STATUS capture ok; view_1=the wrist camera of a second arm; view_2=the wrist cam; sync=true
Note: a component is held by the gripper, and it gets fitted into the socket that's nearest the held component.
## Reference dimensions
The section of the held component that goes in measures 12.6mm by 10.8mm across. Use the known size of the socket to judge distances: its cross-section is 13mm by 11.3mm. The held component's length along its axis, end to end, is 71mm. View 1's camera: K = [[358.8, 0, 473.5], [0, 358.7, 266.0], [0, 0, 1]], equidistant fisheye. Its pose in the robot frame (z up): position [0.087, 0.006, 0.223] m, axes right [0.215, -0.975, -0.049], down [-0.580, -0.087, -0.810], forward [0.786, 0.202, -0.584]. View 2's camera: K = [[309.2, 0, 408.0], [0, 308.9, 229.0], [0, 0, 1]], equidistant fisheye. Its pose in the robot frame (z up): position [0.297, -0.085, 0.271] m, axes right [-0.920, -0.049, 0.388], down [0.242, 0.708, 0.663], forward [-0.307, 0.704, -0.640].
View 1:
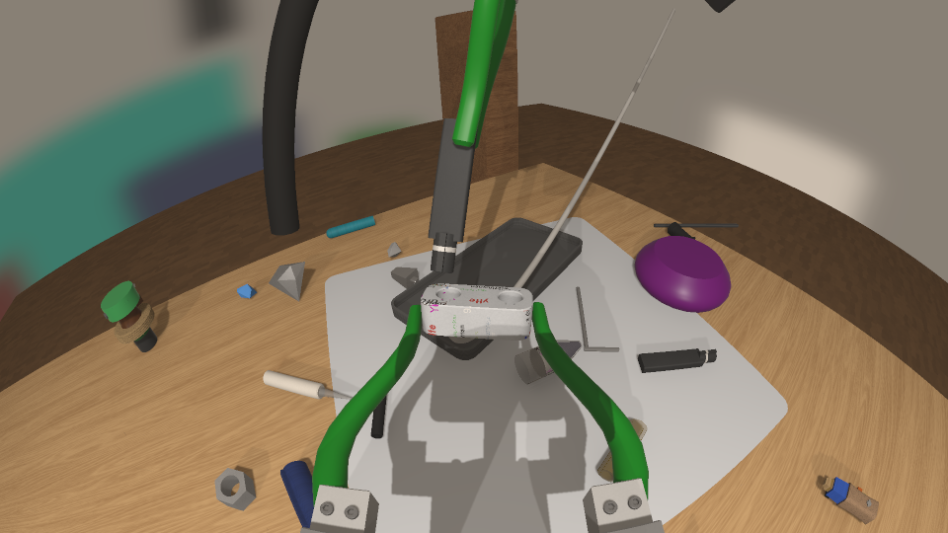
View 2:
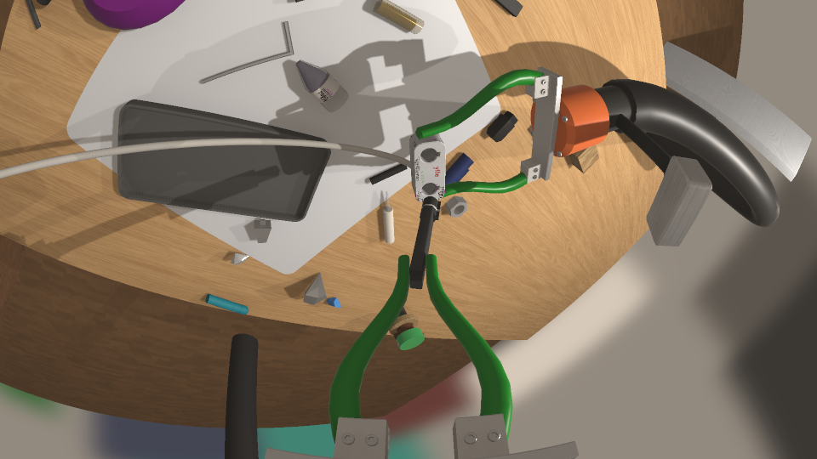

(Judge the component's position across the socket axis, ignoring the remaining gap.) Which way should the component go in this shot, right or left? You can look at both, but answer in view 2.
It should go right.
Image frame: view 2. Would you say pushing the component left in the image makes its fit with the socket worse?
Yes
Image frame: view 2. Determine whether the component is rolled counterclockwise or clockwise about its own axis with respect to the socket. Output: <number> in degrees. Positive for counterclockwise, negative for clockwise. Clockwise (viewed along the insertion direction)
-1
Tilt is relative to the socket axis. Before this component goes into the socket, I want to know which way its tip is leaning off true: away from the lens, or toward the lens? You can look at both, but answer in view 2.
Away from the lens
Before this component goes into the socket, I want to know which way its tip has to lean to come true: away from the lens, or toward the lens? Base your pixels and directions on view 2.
Toward the lens
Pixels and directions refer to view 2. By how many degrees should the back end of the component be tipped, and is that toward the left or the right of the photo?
17°, toward the right.
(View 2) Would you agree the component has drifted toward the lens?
No
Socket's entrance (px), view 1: [448, 293]
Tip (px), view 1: [441, 271]
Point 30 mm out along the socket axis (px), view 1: [446, 231]
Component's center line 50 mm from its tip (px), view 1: [455, 164]
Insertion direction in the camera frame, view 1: [0.00, 0.92, 0.39]
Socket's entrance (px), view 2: [429, 189]
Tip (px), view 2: [430, 202]
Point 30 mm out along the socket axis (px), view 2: [439, 217]
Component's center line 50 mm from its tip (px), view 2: [421, 252]
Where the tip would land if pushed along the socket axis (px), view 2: [427, 193]
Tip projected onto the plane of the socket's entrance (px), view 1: [442, 291]
